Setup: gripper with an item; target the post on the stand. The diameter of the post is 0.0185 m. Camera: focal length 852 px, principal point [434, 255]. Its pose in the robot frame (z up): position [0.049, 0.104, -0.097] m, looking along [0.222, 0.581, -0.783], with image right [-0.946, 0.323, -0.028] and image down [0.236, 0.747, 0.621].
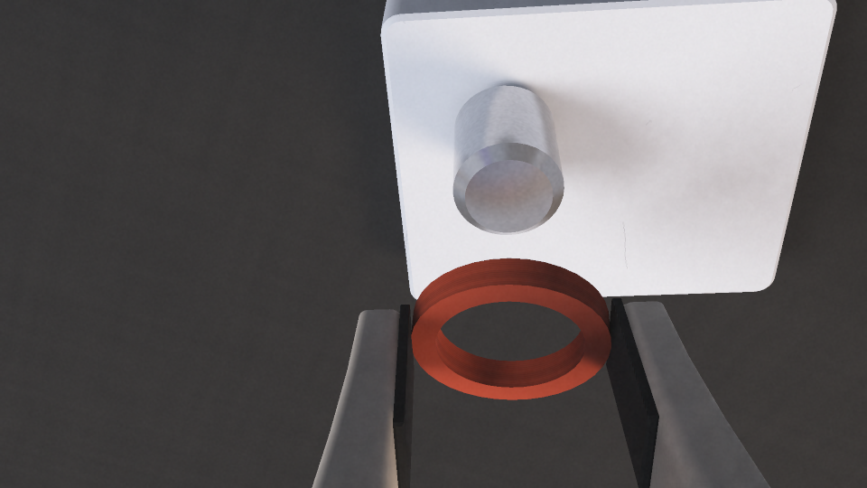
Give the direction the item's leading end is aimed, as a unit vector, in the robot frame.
[-0.09, -0.17, -0.98]
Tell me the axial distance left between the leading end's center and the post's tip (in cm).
2.44 cm
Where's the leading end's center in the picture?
[510, 320]
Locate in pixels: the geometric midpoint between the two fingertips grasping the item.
[510, 334]
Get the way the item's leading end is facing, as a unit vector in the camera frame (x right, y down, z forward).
[0.06, -0.76, 0.65]
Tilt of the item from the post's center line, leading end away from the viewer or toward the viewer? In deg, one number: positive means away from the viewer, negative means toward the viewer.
-11
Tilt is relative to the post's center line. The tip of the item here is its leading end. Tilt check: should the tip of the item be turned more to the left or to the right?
left
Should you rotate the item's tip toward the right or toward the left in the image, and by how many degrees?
Toward the left, 3°
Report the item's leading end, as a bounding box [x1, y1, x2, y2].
[413, 257, 608, 373]
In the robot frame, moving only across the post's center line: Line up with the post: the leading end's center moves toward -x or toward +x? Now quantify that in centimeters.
-x, 0.21 cm
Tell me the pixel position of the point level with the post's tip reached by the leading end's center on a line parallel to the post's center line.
[504, 221]
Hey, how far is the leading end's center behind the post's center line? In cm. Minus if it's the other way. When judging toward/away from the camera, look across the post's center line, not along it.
0.47
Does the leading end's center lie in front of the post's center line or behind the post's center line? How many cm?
behind, 0.47 cm
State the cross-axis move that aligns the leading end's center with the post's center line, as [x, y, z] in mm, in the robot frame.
[-2.1, -4.4, 0.0]
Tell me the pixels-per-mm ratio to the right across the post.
6.1
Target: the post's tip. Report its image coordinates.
[508, 197]
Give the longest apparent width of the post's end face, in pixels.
88 px
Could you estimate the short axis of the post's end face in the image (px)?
72 px
